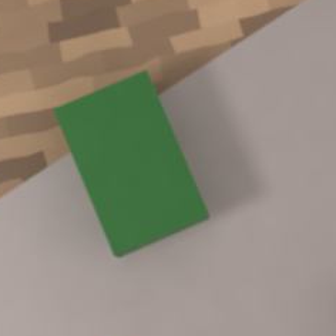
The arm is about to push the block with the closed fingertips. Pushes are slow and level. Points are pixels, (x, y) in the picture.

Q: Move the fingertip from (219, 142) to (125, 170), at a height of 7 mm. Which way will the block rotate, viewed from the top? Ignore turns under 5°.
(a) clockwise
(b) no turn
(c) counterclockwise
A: b
